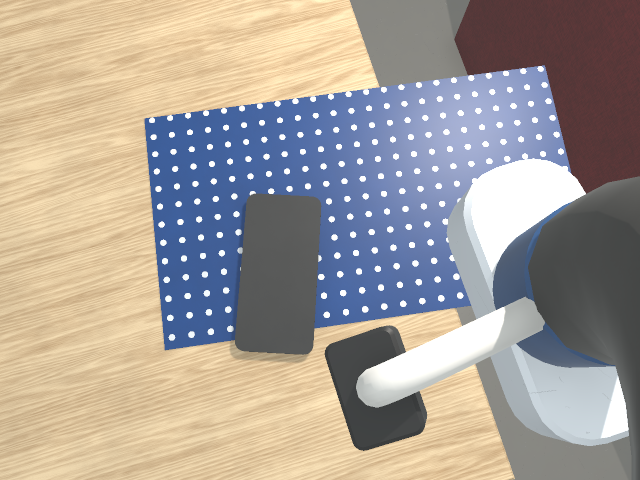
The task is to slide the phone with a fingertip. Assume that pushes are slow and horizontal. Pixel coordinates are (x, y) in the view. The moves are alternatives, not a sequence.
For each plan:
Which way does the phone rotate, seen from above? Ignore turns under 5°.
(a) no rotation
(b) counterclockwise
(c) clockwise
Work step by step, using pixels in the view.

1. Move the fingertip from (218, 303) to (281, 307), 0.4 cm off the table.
Center of mass: (279, 272)
Looking along the push, its line passes 3.3 cm right of the center of mass.
Pushing on the right turns it counterclockwise.
Answer: b

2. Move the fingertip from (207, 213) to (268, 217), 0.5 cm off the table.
Center of mass: (279, 272)
Looking along the push, its line passes 5.2 cm left of the center of mass.
Pushing on the left turns it clockwise.
Answer: c

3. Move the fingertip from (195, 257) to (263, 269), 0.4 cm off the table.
Center of mass: (279, 272)
Looking along the push, its line passes 0.1 cm left of the center of mass.
That leaves almost no lever to turn it.
Answer: a

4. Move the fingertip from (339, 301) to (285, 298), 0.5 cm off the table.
Center of mass: (279, 272)
Looking along the push, its line passes 2.5 cm left of the center of mass.
Pushing on the left turns it clockwise.
Answer: c

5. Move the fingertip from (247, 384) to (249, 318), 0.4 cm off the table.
Center of mass: (279, 272)
Looking along the push, its line passes 2.7 cm left of the center of mass.
Pushing on the left turns it clockwise.
Answer: c

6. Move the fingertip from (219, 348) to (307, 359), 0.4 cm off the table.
Center of mass: (279, 272)
Looking along the push, its line passes 7.7 cm right of the center of mass.
Pushing on the right turns it counterclockwise.
Answer: b

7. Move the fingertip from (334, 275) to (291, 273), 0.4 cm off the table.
Center of mass: (279, 272)
The line of the push goes through the center of mass.
That leaves almost no lever to turn it.
Answer: a

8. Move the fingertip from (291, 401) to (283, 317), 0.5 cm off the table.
Center of mass: (279, 272)
The line of the push goes through the center of mass.
That leaves almost no lever to turn it.
Answer: a
